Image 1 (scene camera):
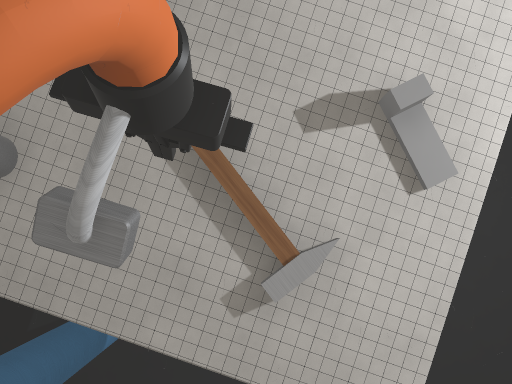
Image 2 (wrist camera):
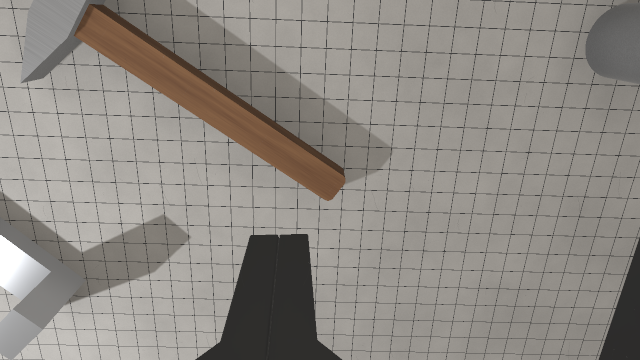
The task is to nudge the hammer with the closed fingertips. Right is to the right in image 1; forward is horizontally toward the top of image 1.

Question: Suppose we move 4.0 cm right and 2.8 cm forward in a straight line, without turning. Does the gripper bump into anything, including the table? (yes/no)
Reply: no
